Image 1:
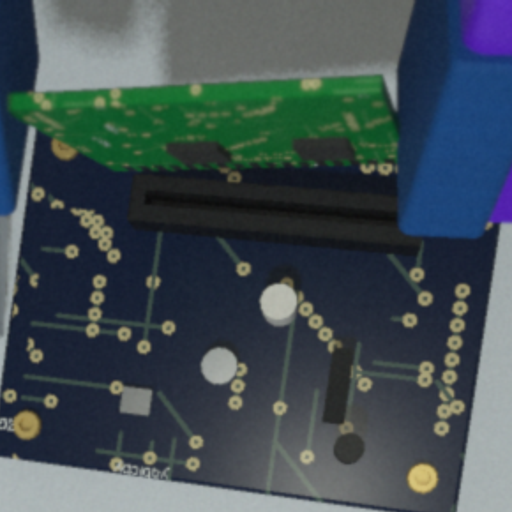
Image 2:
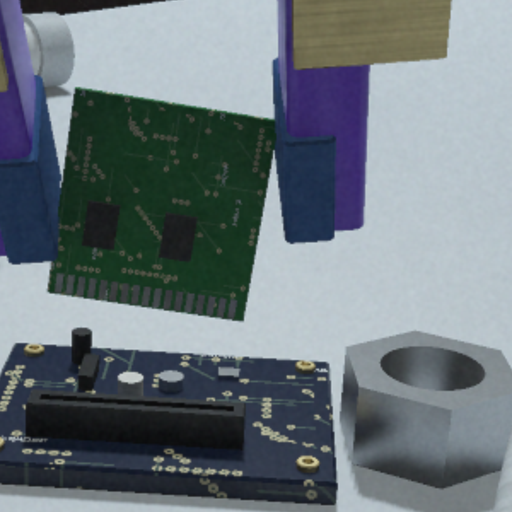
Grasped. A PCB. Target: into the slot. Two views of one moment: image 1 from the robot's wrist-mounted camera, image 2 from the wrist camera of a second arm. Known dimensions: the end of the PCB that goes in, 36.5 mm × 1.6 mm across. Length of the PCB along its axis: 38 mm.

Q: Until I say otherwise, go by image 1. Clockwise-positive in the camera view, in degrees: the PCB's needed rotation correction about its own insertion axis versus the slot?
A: 5°
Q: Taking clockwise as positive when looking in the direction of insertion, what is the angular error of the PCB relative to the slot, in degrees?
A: -5°
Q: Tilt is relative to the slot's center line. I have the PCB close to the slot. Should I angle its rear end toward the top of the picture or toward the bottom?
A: Top
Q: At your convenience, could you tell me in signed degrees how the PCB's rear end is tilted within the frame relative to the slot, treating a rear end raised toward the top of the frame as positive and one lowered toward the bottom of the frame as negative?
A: -6°
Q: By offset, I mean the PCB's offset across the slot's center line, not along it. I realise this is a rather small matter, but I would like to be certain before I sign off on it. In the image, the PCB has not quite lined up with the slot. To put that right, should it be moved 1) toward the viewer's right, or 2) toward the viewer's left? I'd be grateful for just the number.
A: 1
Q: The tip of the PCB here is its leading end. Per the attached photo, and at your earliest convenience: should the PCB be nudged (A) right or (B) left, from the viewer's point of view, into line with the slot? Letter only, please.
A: A
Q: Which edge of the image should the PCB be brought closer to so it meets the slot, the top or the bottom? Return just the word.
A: bottom
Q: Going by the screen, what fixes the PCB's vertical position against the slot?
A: Bring it lower
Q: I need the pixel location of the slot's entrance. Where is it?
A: [273, 208]
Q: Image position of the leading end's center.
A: [256, 161]
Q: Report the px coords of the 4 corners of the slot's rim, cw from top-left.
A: [145, 189], [409, 212], [407, 228], [143, 204]
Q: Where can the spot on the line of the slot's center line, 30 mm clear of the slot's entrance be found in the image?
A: [262, 143]
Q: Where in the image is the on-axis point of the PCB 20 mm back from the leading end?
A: [221, 129]
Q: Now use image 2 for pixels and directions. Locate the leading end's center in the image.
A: [145, 306]
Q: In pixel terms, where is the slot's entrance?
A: [136, 402]
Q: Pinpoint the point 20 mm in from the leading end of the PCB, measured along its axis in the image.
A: [162, 201]
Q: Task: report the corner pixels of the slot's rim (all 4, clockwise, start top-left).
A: [41, 394], [234, 406], [233, 411], [39, 399]
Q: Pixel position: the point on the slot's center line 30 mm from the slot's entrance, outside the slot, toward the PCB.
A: [140, 255]
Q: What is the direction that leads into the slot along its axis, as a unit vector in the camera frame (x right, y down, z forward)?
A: [-0.05, 0.92, 0.39]
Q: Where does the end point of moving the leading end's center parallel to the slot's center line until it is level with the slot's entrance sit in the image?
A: [143, 404]
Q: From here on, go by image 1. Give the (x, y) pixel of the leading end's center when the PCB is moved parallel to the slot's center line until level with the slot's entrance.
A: [264, 202]
